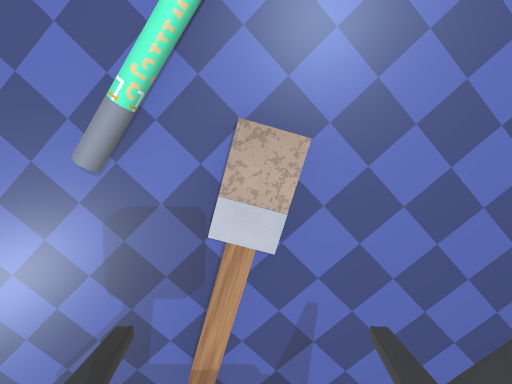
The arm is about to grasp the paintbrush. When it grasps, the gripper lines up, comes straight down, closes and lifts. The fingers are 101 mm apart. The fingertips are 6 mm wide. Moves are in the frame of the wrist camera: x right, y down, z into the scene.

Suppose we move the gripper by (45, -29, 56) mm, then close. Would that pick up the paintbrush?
No.

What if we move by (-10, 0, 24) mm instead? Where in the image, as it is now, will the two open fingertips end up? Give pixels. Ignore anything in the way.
(134, 308) and (331, 308)

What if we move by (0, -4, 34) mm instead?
(160, 293) and (345, 294)

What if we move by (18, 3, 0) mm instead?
(176, 337) and (411, 337)

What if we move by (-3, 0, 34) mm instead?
(155, 301) and (340, 301)

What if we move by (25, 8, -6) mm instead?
(189, 356) and (435, 356)

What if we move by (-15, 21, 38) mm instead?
(136, 336) and (317, 336)

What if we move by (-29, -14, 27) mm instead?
(100, 279) and (294, 280)

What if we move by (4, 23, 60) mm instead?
(180, 322) and (340, 322)
